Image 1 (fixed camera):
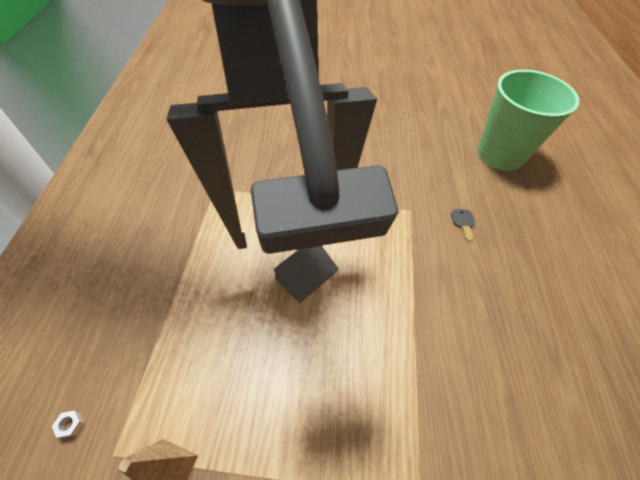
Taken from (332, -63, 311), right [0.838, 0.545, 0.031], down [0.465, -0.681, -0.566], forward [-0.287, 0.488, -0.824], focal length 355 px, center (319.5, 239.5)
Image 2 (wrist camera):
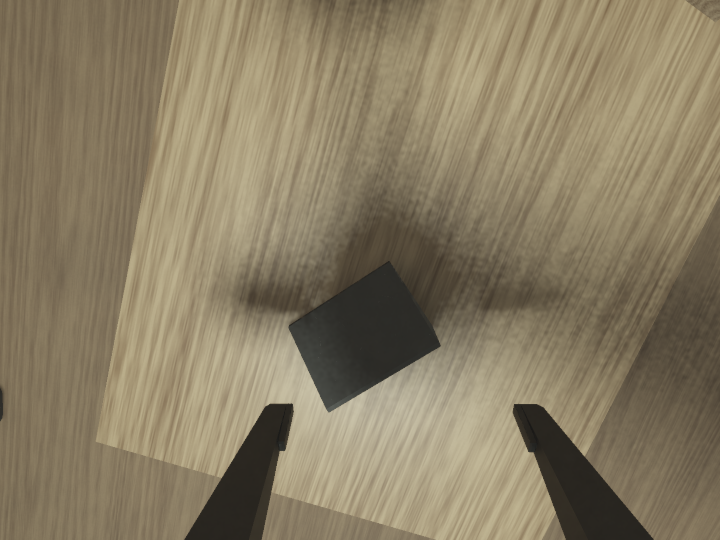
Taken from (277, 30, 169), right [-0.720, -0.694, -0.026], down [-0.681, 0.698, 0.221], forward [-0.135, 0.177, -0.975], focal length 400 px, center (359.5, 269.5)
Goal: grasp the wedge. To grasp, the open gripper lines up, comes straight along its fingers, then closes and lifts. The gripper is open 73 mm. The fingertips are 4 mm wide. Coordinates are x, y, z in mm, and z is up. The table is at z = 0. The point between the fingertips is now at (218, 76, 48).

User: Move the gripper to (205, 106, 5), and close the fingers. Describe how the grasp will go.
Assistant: The fingers miss it, and close on air.

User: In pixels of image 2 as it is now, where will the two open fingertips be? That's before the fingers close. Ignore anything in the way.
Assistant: (288, 413) and (448, 414)

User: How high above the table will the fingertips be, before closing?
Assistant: 5 mm

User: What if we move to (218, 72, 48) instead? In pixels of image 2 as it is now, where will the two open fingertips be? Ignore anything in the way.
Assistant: (301, 399) and (522, 399)

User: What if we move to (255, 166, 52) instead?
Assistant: (44, 506) and (248, 508)
